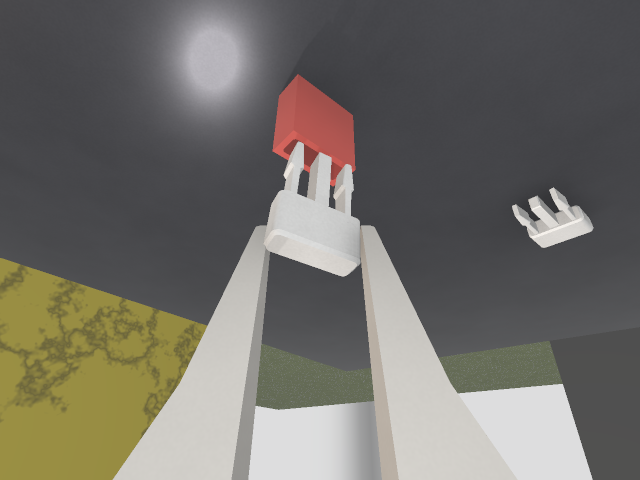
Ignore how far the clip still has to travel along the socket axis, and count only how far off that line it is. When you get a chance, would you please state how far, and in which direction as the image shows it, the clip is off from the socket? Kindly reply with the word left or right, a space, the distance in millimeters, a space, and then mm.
right 2.1 mm
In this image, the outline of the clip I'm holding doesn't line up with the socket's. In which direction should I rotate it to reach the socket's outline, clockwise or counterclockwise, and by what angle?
Clockwise, 13°.
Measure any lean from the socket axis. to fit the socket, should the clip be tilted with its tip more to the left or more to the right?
left
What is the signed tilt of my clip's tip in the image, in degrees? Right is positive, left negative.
3°
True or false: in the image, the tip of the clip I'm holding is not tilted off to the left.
True
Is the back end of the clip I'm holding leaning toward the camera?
Yes.
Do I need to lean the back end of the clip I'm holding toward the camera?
No.
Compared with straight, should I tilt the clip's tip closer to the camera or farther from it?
Closer to the camera.
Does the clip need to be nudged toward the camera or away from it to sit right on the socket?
Away from it
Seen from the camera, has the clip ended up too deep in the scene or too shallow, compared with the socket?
Too shallow
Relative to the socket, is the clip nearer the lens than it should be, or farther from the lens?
Nearer
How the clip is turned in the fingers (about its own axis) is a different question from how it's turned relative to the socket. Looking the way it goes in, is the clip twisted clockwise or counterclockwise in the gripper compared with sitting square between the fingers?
It's twisted clockwise in the gripper.
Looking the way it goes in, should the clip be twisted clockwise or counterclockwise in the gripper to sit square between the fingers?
It should be twisted counterclockwise in the gripper.
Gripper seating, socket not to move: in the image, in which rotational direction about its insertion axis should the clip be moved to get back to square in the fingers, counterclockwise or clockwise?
Counterclockwise
